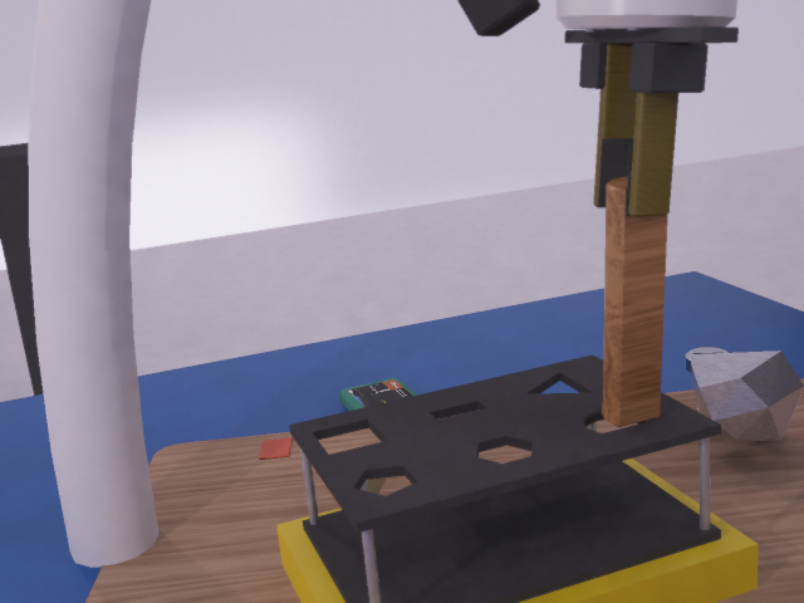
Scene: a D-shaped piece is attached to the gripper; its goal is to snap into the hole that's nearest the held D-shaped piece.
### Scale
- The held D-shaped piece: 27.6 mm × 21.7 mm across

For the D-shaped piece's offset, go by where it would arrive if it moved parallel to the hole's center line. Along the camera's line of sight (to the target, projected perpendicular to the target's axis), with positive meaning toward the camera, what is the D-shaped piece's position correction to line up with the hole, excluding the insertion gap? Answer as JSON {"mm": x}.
{"mm": 2}
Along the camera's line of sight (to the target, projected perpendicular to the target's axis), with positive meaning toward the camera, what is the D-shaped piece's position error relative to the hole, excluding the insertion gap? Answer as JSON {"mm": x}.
{"mm": -2}
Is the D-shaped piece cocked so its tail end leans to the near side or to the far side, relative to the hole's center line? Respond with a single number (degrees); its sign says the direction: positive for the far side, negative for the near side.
-4
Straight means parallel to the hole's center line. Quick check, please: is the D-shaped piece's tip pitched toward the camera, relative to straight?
No
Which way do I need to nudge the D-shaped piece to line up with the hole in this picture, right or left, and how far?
Left, 8 mm
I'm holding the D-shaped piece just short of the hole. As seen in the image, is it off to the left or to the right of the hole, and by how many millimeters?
To the right, 8 mm
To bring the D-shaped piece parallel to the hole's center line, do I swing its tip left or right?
Right
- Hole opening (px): [614, 421]
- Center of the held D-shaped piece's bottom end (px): [630, 416]
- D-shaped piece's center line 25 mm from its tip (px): [632, 370]
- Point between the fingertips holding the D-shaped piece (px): [630, 210]
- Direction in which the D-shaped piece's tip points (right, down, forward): [0.06, 0.93, 0.35]
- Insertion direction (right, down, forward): [0.09, 0.95, 0.29]
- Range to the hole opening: 49.6 cm
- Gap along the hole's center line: 1 mm
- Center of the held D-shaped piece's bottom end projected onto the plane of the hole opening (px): [631, 419]
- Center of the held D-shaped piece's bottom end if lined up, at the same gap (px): [614, 418]
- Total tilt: 5°
